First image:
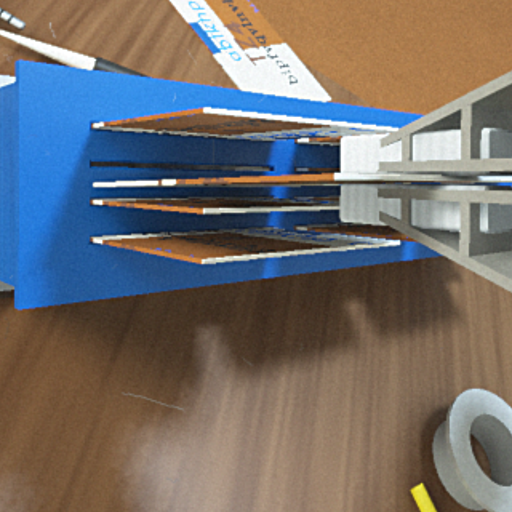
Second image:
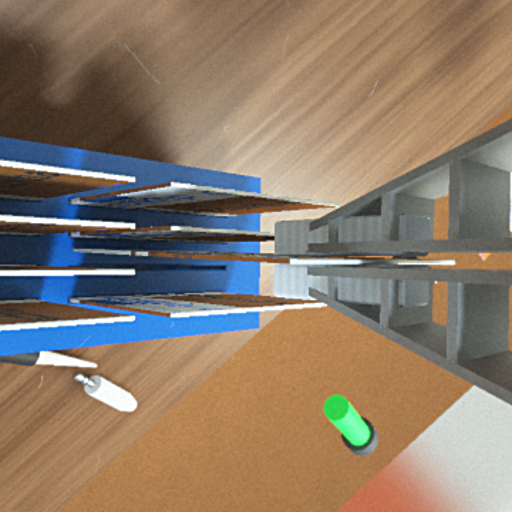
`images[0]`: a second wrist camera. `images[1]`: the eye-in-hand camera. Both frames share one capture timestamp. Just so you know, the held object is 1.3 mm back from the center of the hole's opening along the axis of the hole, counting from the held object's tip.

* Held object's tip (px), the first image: [195, 184]
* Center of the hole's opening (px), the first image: [194, 166]
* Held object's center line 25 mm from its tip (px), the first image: [248, 183]
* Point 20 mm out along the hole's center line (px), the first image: [234, 166]
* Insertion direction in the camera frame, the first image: [-0.71, -0.02, 0.70]
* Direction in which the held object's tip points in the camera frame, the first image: [-0.71, 0.00, 0.70]
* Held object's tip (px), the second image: [159, 251]
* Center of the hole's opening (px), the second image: [156, 267]
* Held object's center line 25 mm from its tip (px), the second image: [207, 253]
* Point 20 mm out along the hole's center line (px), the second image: [193, 268]
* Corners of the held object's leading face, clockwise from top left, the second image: [77, 248], [225, 251], [225, 254], [77, 251]
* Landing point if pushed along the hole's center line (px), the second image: [157, 251]
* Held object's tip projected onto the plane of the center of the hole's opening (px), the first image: [193, 184]
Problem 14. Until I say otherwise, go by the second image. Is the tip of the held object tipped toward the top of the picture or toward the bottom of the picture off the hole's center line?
Up
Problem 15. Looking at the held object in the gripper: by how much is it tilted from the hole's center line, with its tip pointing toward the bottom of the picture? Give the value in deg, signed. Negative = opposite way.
-2
